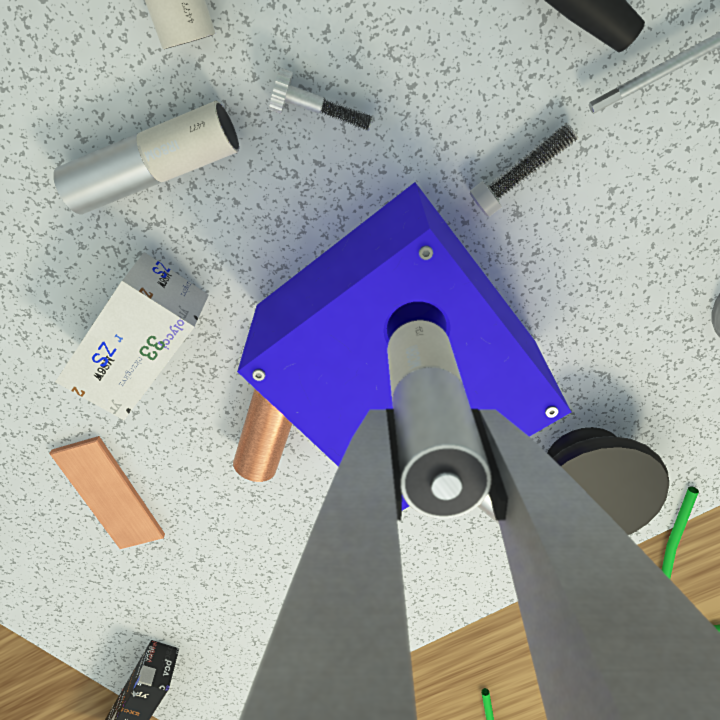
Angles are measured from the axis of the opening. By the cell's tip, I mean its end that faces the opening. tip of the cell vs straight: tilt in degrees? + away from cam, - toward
+5°

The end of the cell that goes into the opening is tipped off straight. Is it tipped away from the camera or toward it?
away

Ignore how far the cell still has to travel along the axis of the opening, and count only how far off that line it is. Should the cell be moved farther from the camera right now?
Yes

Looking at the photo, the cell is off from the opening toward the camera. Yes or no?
Yes
